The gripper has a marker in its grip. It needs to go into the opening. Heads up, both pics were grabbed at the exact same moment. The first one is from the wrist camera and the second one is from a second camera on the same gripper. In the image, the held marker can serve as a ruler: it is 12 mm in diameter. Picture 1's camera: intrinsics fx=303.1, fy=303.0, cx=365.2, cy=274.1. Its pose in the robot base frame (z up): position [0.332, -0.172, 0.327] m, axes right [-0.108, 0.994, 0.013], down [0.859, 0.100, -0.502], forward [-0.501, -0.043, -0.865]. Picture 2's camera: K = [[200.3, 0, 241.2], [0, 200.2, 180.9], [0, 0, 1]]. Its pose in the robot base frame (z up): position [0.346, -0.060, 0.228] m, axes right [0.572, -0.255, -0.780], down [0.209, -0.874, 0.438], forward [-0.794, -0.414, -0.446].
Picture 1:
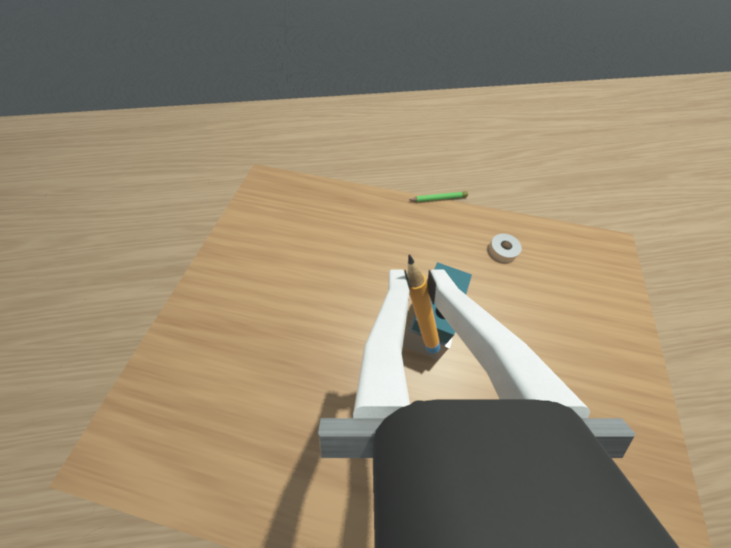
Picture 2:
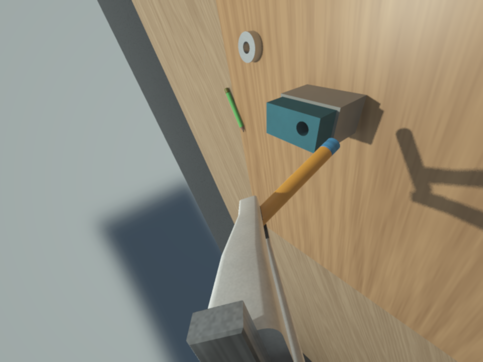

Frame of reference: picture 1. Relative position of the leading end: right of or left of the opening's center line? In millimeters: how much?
14.3 mm left
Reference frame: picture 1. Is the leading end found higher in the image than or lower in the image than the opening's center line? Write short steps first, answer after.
Leading end at (433,347), opening at (443,311)
Gap along the axis ≈ 5.2 mm
Pushed straight in, it lands at (431,348)
Its miss has a component of 37.3 px down in the image
Scale that way ≈ 1.09 px/mm
Offset = 37.3 / 1.09 = 34.2 mm
Answer: Lower
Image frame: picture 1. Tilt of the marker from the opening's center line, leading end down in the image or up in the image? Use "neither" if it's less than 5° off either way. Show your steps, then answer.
Leading end at (433,347)
50 mm back along its center line: (425,318)
If it were straight, that would be at (447,325)
The difference has a component of 8.2 px up in the image
At about 1.35 px/mm, that's 8.2 / 1.35 = 6.1 mm
Its back end leans asin(6.1 / 50) = 7° that way, so its leading end points down in the image
Answer: Down
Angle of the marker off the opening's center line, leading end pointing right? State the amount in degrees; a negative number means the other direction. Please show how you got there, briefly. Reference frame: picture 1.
Leading end at (433,347)
50 mm back along its center line: (425,318)
If it were straight, that would be at (447,325)
The difference has a component of 20.2 px left
At about 1.42 px/mm, that's 20.2 / 1.42 = 14.2 mm
Its back end leans asin(14.2 / 50) = 16° that way, so its leading end points right
Answer: +16
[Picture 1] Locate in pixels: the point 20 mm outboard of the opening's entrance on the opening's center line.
(448,302)
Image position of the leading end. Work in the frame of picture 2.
(334,143)
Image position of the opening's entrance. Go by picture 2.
(302,128)
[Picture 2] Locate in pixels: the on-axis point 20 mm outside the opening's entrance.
(288,135)
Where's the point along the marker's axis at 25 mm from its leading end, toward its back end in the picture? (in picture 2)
(315,161)
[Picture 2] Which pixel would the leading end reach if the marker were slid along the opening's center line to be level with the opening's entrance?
(337,140)
